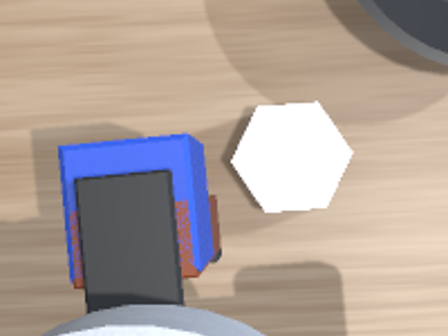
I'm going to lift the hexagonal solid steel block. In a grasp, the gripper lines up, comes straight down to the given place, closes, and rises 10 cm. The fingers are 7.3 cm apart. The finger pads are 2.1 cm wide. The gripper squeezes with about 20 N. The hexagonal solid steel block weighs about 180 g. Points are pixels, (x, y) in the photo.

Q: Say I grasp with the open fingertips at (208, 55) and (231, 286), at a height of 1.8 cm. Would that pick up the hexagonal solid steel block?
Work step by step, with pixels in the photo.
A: Way in: clear.
The fingers overlap it by 0.7 cm from their tips.
They only catch its edge, so the first finger pushes it aside.
Answer: No
